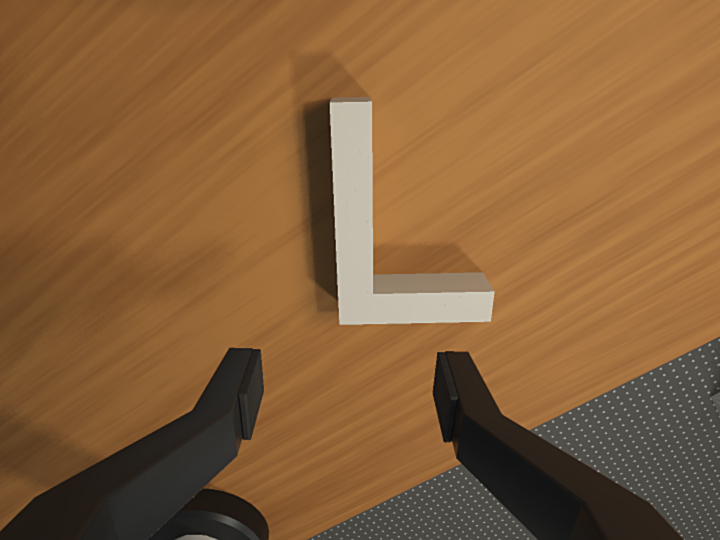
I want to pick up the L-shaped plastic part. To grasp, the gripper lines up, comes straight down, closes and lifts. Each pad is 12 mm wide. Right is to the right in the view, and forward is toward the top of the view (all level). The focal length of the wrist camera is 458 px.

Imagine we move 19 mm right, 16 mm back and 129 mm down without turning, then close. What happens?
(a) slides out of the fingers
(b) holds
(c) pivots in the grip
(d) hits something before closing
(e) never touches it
d
